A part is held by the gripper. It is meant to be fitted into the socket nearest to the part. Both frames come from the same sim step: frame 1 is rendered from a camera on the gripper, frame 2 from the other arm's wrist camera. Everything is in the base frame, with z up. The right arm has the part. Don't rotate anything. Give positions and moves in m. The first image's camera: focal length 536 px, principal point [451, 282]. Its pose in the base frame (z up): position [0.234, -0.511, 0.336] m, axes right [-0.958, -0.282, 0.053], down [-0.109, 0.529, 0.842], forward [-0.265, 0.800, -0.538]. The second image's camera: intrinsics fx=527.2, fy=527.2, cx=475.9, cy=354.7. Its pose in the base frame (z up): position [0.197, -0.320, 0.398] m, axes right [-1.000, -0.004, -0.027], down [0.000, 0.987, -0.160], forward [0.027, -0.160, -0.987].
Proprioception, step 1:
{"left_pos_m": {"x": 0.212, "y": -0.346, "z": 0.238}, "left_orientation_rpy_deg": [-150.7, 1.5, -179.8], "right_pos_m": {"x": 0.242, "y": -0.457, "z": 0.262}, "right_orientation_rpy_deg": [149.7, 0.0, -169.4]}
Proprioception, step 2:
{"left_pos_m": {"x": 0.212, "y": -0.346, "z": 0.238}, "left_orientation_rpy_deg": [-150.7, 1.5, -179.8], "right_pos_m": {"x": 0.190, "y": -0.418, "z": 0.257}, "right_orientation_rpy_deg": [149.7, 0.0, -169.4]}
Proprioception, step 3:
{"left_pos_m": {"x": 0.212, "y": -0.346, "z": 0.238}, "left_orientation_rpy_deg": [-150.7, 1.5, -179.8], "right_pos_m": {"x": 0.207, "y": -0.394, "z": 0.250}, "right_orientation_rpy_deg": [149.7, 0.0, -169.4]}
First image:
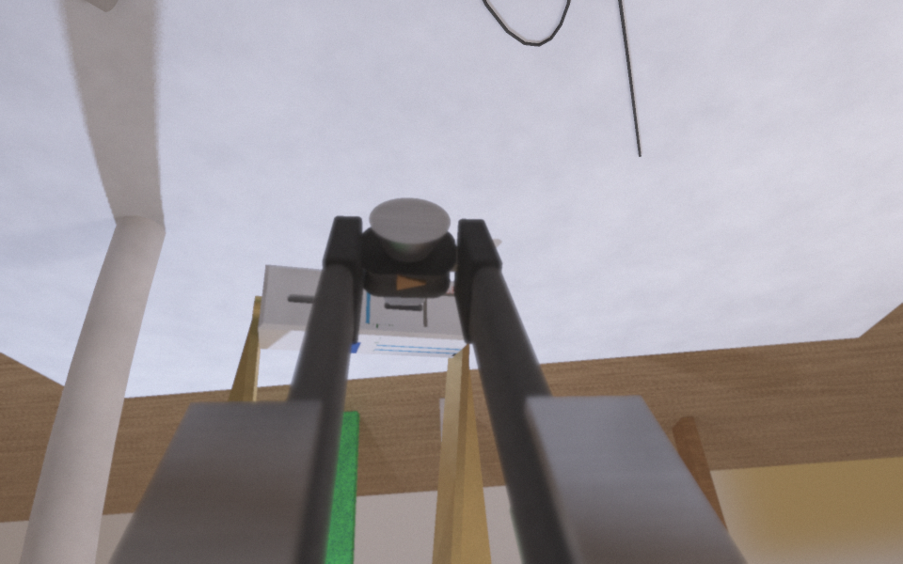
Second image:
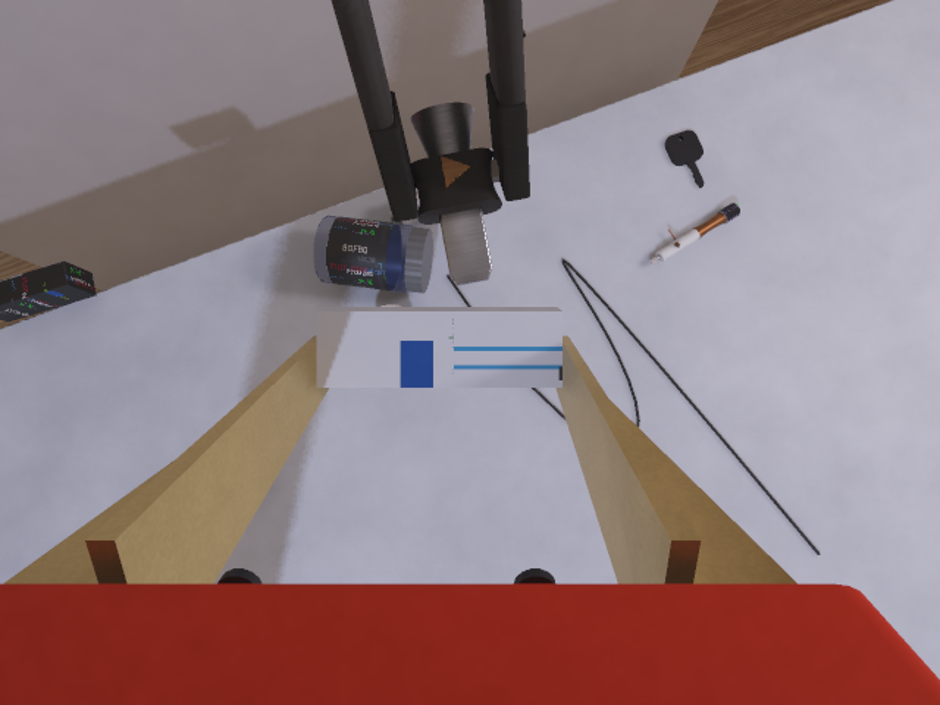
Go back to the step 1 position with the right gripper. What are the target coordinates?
{"x": 0.242, "y": -0.457, "z": 0.262}
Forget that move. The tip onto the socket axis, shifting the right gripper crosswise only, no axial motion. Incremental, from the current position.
{"x": -0.001, "y": 0.000, "z": -0.002}
